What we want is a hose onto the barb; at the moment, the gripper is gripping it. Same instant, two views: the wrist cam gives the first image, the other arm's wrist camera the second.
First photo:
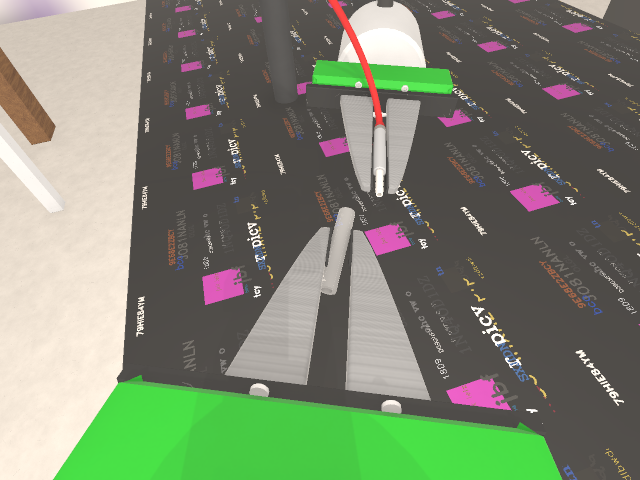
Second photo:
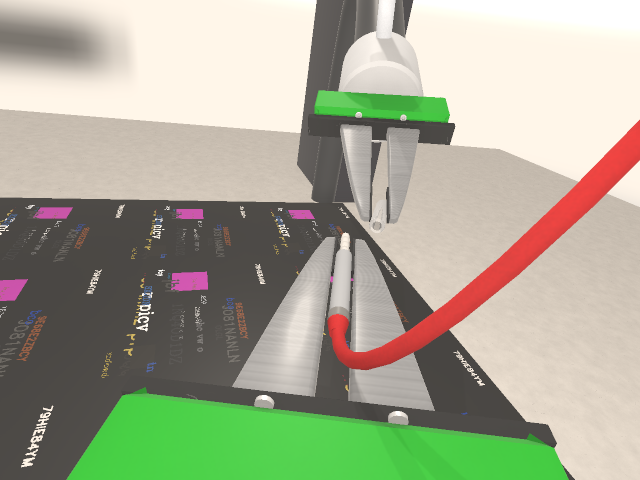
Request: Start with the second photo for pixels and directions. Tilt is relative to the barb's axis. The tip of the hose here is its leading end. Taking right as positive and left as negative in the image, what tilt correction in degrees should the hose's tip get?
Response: 7°
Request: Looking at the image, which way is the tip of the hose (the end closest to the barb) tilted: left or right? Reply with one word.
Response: left
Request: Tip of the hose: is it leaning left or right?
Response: Left.
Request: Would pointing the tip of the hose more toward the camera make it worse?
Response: Yes
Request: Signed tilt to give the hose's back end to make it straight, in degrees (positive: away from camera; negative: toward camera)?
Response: -10°
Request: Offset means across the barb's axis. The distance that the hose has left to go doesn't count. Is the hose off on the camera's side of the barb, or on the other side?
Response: the other side
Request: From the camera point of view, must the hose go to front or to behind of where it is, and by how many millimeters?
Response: To front, 2 mm
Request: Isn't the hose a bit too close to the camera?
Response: No
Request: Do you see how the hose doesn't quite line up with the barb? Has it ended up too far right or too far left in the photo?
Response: It's ended up too far right.
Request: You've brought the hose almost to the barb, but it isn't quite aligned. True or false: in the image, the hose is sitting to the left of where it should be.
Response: False
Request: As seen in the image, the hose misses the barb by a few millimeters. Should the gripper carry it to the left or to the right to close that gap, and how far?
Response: To the left, 17 mm
